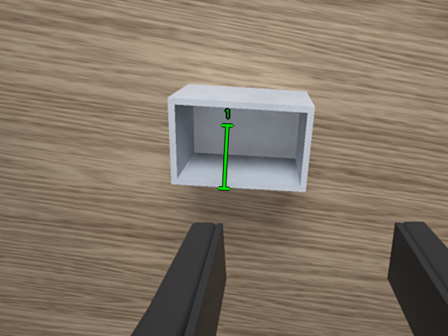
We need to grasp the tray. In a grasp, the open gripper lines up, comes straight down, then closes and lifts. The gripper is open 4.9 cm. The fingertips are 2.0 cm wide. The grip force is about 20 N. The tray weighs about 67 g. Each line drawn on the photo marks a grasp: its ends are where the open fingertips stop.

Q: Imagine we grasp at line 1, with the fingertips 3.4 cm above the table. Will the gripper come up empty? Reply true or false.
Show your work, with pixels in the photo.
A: Open fingertips: (224, 188) and (227, 125)
Way in: clear.
The fingers overlap it by 2.1 cm from their tips.
Width at the pads: 0.4 cm
Once gripped, the pads press on it head-on.
Weight: about 67 g
Center of mass: (244, 132), 3.0 cm horizontally from the middle of where it's gripped
The pads can hold that.
Answer: false
